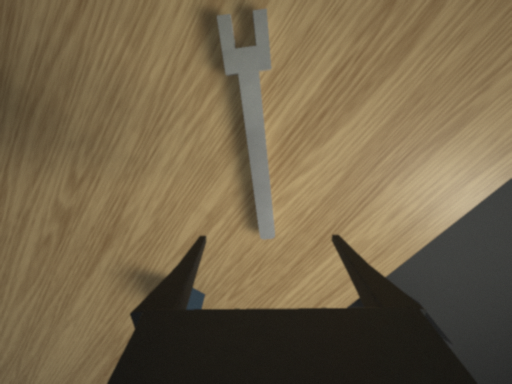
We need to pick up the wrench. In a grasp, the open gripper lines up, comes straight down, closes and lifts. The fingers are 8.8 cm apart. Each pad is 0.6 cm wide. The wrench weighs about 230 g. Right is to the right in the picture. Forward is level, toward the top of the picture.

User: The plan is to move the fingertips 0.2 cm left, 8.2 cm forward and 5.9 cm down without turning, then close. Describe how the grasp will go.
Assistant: It's held firmly, and lifts cleanly.

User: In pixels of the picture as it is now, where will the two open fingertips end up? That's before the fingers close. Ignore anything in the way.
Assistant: (209, 108) and (319, 108)

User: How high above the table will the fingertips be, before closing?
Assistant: 0.4 cm

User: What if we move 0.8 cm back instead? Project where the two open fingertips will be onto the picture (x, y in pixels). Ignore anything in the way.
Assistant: (207, 247) and (330, 246)

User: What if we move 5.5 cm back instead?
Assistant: (212, 294) and (322, 293)

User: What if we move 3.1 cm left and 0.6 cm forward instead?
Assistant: (160, 230) and (288, 229)

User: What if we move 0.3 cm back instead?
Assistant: (206, 241) and (331, 241)
